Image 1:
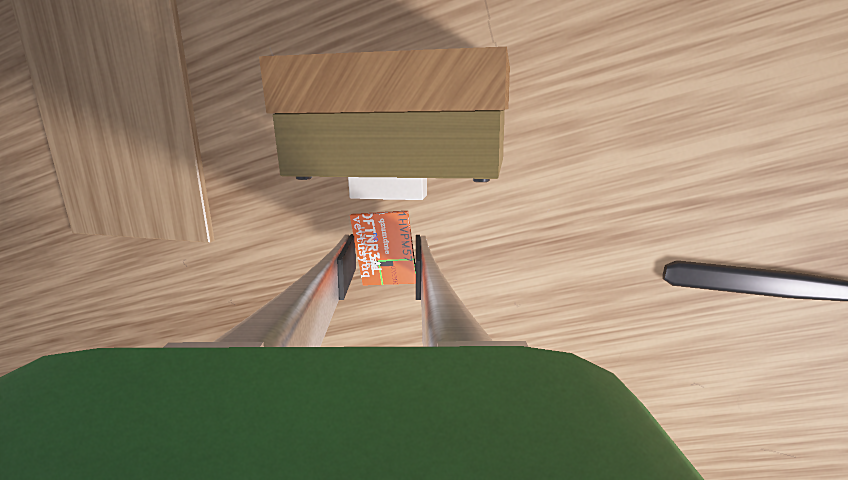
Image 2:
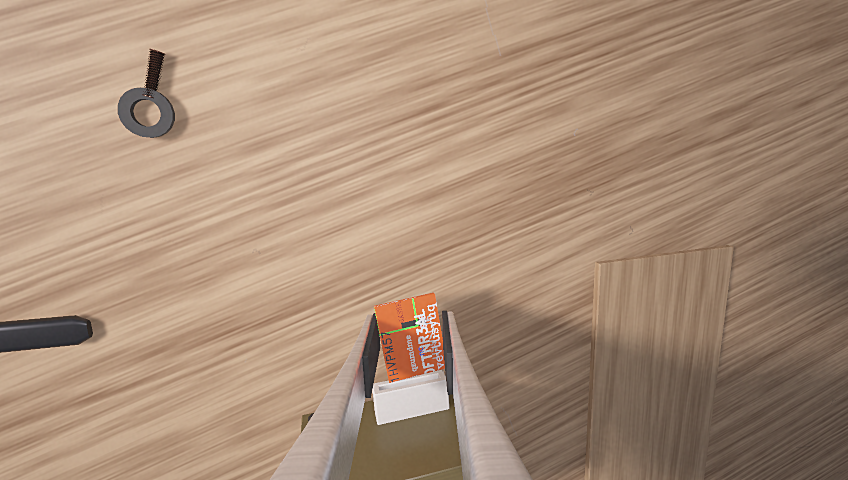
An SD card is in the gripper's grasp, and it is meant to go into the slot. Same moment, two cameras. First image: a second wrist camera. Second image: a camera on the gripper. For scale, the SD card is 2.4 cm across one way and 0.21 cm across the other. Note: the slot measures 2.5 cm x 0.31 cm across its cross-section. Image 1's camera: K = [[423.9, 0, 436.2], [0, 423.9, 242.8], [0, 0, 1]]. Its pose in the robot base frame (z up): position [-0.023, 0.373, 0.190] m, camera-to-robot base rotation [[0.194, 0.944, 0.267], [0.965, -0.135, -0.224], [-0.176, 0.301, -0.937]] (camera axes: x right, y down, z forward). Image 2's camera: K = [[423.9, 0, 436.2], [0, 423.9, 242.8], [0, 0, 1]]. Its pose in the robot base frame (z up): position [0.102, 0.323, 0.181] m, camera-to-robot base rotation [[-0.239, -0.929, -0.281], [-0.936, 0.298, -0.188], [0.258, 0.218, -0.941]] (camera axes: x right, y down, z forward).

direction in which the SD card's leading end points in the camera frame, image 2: [0.16, 0.97, 0.19]
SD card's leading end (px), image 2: (418, 374)
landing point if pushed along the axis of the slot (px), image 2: (419, 386)
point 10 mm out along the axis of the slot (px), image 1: (389, 221)
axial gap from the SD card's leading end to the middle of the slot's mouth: 5.4 mm
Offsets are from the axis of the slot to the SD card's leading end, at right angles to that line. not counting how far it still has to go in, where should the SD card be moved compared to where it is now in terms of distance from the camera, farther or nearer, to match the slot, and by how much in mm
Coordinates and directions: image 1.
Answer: farther, 3.7 mm
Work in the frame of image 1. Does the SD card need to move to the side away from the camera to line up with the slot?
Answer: Yes
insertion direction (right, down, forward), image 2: [0.06, 0.97, 0.24]
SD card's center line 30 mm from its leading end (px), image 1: (389, 279)
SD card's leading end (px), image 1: (378, 212)
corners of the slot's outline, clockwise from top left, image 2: (379, 385), (437, 373), (439, 377), (380, 389)
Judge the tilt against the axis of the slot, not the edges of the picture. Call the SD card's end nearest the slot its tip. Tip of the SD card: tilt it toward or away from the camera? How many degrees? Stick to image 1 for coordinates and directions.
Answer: Away, 3°
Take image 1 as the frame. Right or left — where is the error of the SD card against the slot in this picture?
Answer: Left
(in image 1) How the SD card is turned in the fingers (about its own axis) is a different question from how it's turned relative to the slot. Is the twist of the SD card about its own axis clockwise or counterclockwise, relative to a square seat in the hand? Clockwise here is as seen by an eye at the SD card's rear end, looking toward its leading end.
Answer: counterclockwise
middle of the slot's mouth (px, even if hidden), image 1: (388, 197)
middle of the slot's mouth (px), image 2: (409, 381)
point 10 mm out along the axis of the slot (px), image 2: (407, 359)
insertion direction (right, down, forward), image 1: [-0.02, -0.95, -0.30]
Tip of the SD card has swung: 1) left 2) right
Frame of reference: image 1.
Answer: 1
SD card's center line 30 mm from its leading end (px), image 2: (405, 304)
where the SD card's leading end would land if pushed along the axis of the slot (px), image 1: (377, 199)
